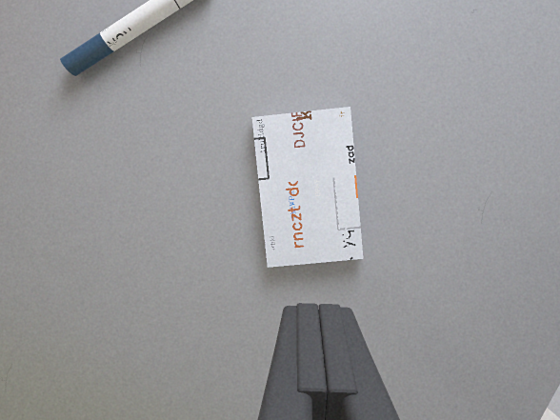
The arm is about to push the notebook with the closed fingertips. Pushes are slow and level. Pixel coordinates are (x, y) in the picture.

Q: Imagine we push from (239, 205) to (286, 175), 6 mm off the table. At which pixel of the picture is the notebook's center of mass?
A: (307, 188)

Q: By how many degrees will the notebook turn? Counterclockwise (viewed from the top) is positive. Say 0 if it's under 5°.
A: -14
